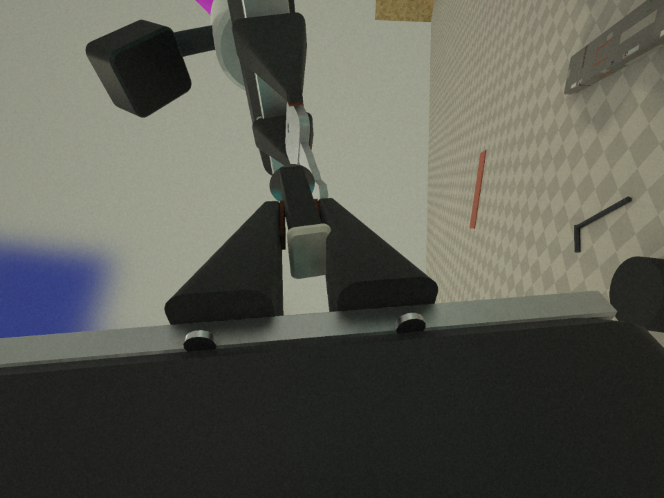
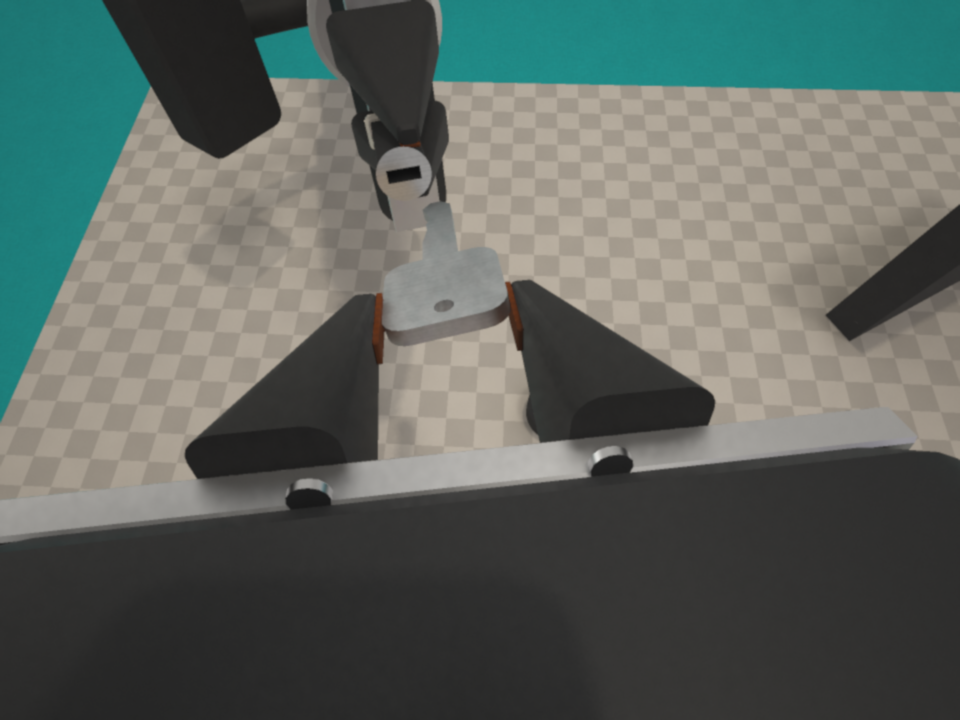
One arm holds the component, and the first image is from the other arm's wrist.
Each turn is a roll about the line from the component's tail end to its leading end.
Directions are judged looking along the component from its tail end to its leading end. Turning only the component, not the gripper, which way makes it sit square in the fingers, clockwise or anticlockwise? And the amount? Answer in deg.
9.4° clockwise

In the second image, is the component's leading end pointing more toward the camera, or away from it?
Away
